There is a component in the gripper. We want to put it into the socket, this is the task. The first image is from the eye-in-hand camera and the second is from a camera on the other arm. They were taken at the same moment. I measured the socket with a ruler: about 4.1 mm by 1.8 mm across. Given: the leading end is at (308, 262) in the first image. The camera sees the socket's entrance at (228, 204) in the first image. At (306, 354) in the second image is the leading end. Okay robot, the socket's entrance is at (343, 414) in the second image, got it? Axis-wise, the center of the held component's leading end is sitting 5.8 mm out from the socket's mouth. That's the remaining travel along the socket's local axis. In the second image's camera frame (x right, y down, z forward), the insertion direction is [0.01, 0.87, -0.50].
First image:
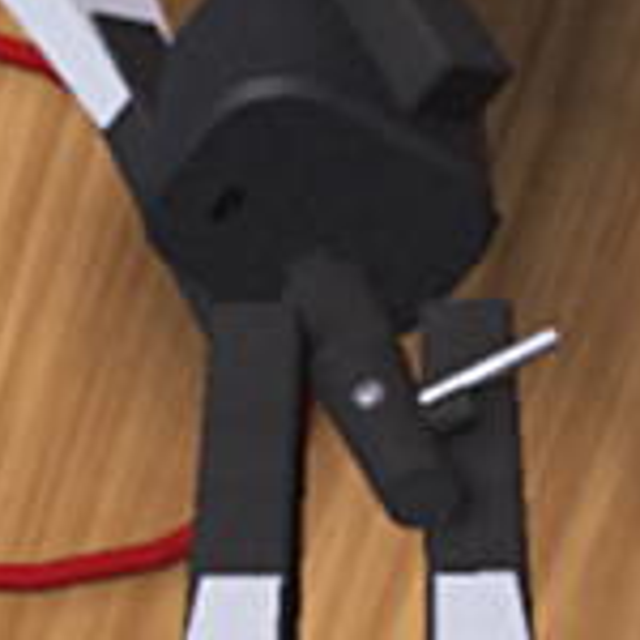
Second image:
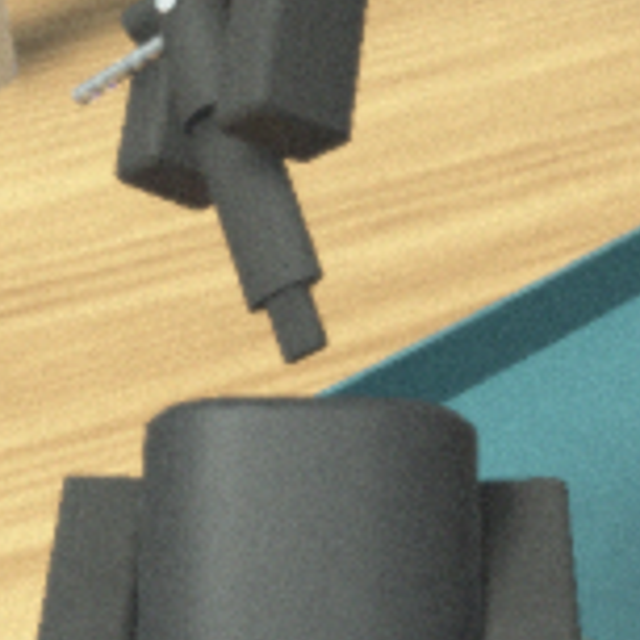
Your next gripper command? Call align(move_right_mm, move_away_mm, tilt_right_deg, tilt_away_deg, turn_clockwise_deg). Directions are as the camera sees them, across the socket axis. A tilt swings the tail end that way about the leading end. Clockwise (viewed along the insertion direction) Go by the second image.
align(2.5, -6.0, 19, -2, -33)
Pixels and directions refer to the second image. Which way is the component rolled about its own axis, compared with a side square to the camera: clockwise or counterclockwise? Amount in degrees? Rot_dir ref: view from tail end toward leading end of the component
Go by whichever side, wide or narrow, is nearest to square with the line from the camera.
Can't tell exactly from this view: somewhere between 57° clockwise and 21° clockwise. A closer look or another angle would help.
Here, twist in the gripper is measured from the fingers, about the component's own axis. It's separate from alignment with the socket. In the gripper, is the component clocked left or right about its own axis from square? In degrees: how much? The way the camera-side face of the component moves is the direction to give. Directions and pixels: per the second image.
right, 22°
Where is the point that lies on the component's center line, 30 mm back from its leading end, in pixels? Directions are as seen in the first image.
(394, 442)
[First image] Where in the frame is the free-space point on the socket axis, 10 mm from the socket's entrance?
(220, 283)
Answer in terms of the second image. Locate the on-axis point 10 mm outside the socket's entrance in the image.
(344, 271)
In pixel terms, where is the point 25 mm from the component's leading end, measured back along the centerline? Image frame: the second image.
(204, 47)
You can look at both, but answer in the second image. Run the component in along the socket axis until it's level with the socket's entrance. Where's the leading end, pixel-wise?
(305, 434)
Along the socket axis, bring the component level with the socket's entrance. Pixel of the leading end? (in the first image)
(310, 217)
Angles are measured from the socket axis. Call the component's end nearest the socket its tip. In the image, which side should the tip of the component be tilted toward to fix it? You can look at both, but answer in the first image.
Right
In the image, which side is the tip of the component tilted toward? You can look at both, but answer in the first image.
Left
